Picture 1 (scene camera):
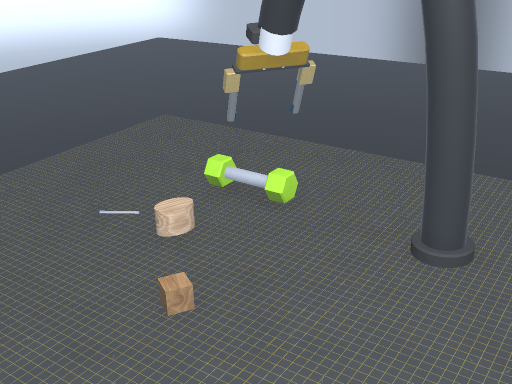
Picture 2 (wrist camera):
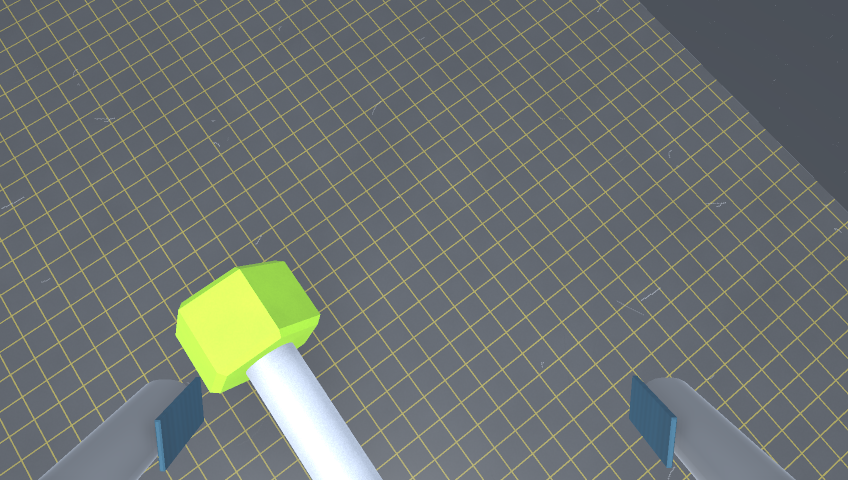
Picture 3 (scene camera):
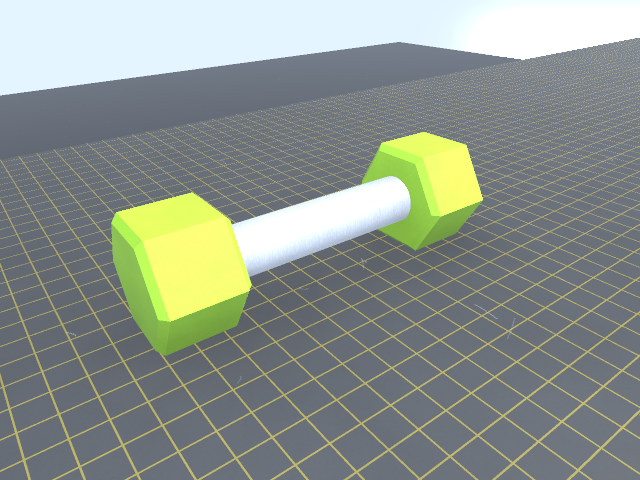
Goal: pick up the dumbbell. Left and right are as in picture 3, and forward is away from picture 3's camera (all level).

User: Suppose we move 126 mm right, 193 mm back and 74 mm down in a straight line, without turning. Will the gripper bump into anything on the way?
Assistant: No.
